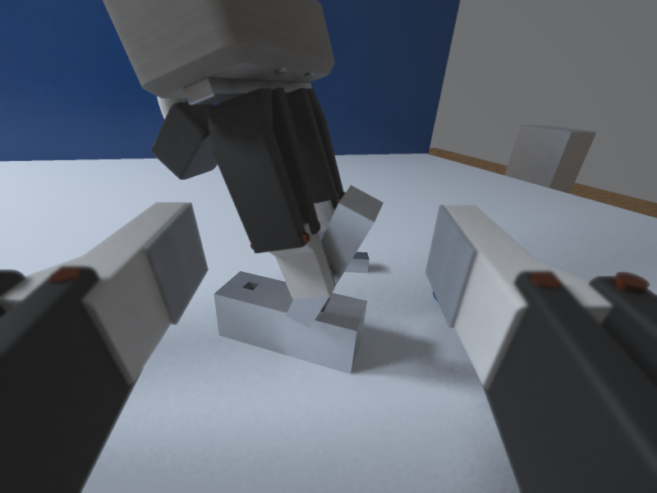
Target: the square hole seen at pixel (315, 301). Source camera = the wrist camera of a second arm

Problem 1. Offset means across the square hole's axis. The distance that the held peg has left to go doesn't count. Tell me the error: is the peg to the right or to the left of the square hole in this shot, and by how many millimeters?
To the left, 9.2 millimeters
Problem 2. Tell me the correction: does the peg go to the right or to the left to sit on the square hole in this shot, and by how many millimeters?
To the right, 9.2 millimeters
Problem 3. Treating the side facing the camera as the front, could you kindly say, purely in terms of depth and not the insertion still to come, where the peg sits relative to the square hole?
In front of it
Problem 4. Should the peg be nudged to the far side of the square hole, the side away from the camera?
Yes
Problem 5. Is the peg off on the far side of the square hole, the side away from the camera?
No
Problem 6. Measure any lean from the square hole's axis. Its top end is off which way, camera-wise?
Toward the camera.
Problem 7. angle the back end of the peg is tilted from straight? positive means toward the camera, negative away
+20°
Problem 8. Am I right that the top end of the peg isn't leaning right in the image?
No
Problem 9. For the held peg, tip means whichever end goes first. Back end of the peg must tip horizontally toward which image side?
Left
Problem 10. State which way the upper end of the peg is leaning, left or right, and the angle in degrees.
Right, 15 degrees
